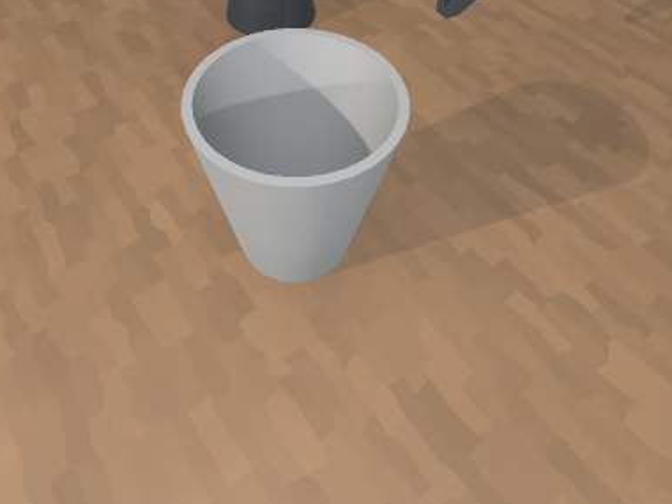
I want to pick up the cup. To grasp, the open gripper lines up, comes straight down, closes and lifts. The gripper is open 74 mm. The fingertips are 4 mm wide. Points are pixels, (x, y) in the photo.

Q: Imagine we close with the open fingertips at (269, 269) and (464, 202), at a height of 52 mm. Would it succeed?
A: No.
